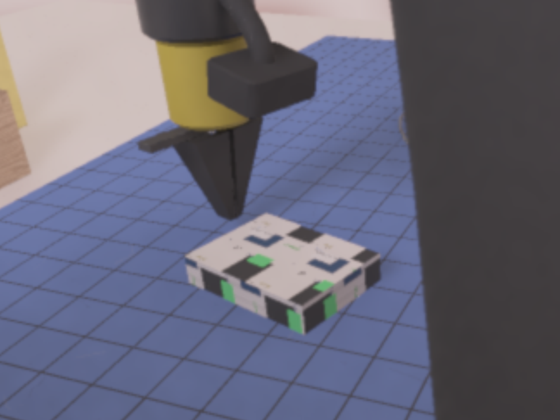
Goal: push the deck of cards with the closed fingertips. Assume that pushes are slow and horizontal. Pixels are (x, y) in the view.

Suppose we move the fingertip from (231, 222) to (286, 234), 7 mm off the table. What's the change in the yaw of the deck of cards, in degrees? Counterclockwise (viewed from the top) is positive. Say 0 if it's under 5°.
-14
